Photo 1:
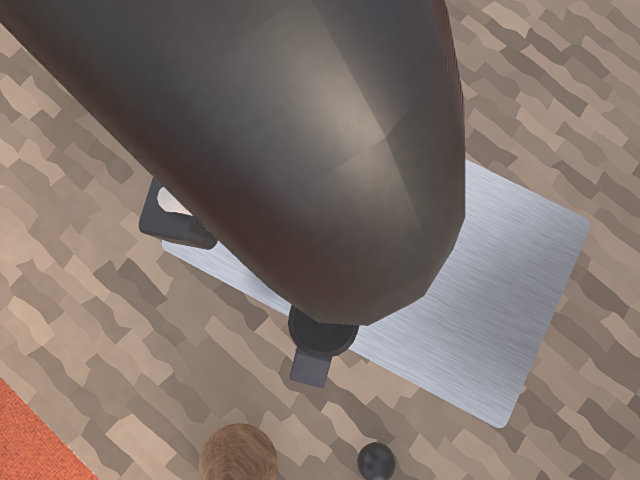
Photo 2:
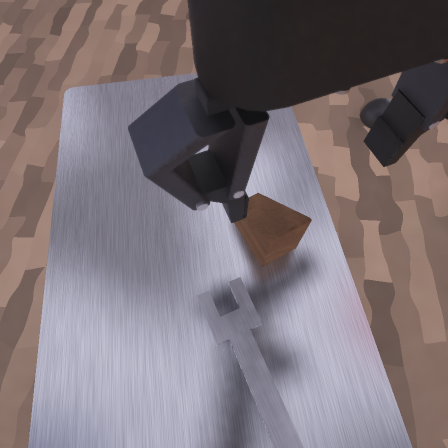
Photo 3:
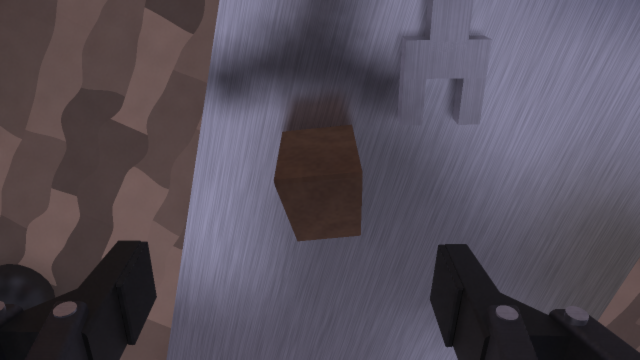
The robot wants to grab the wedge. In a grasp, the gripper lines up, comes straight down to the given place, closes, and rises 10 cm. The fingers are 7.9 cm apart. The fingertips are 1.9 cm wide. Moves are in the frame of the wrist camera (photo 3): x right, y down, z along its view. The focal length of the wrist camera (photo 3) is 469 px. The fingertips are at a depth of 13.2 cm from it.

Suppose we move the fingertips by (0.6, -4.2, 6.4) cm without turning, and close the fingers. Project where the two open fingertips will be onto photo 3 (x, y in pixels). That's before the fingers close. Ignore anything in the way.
(223, 139) and (411, 142)

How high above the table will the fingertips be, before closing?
1.3 cm

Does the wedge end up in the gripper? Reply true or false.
true
